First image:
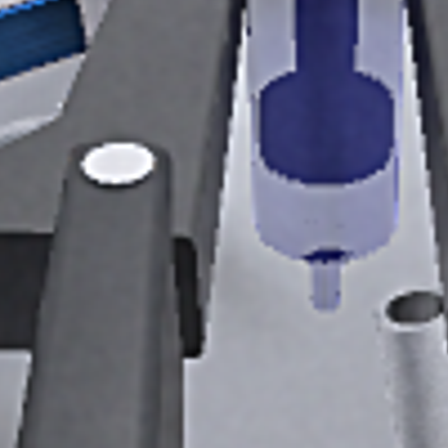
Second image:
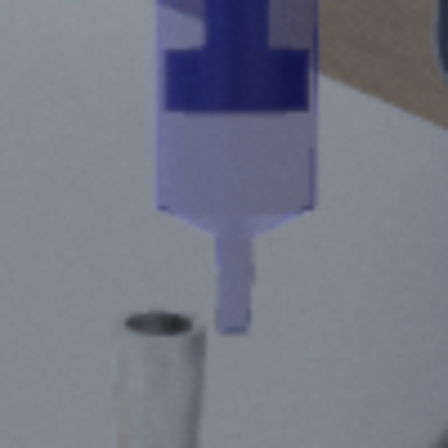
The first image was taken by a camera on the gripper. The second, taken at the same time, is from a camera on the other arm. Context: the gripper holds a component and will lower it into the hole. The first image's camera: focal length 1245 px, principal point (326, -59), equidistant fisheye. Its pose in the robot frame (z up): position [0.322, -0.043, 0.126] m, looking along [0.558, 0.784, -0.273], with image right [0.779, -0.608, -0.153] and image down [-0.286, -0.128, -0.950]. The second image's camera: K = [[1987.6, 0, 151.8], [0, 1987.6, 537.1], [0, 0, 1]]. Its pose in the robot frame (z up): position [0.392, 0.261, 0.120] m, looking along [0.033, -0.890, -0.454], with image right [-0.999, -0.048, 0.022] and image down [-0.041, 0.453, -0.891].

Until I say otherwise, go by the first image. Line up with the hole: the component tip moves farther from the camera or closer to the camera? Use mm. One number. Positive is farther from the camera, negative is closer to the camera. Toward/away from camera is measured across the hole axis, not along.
-1.1

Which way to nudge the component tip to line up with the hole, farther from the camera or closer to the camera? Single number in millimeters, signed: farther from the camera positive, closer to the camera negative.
-1.1

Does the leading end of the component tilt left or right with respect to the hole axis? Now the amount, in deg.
Left, 8°

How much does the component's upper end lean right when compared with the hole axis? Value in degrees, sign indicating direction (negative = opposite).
8

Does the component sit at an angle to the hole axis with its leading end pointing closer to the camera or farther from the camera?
Farther
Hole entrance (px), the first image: (415, 307)
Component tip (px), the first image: (325, 303)
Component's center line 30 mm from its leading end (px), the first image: (325, 91)
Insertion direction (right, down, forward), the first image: [0.15, 0.95, 0.27]
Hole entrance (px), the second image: (159, 323)
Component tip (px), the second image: (233, 331)
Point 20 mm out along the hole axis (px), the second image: (164, 142)
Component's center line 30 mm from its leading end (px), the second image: (236, 36)
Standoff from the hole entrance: 2.1 mm
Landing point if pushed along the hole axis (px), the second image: (233, 350)
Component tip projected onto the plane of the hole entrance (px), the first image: (328, 317)

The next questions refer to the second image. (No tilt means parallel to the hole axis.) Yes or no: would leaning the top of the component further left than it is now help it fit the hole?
no
